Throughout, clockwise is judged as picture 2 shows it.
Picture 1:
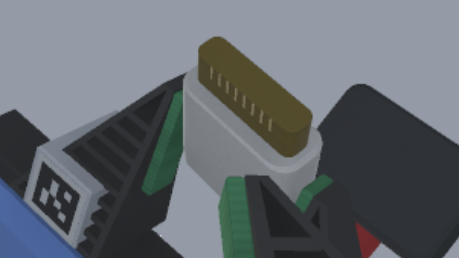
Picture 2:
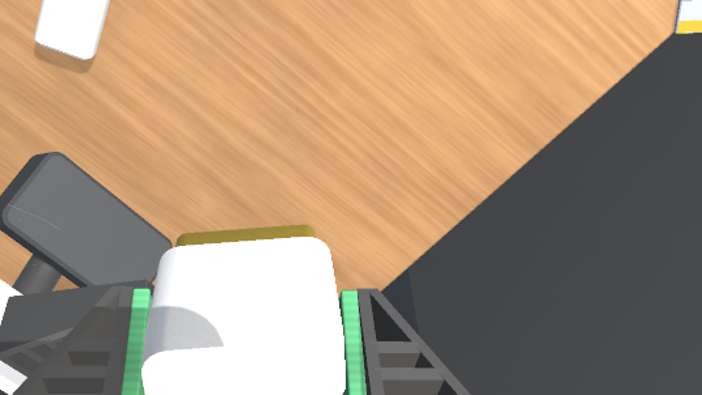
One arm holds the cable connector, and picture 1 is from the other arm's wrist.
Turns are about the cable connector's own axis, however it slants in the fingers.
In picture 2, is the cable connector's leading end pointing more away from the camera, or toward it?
Away
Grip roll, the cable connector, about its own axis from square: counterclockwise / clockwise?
Counterclockwise
